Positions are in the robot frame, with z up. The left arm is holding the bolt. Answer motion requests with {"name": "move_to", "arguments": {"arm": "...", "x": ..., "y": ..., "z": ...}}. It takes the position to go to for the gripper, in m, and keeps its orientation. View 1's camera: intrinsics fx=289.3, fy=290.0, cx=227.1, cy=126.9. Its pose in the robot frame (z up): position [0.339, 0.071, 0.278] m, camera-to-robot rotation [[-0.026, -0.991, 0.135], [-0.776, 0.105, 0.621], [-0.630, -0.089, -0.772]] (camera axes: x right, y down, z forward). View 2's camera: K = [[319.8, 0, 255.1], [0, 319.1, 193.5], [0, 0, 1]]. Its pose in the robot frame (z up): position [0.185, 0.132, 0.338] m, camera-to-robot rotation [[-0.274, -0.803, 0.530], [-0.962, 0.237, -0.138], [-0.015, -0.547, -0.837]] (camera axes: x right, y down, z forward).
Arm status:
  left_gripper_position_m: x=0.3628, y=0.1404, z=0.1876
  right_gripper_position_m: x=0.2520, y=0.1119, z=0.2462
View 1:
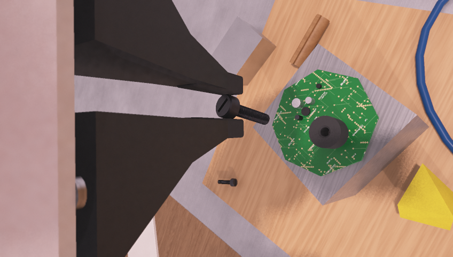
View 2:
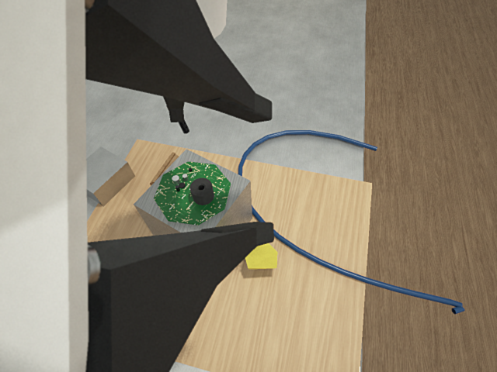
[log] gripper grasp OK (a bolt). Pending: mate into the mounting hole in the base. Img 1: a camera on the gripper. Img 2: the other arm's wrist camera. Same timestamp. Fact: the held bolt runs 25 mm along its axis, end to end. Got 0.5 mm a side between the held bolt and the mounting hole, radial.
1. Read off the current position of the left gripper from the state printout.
x=0.3628, y=0.1404, z=0.1876
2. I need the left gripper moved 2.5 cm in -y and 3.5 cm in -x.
{"name": "move_to", "arguments": {"arm": "left", "x": 0.3278, "y": 0.1154, "z": 0.1876}}
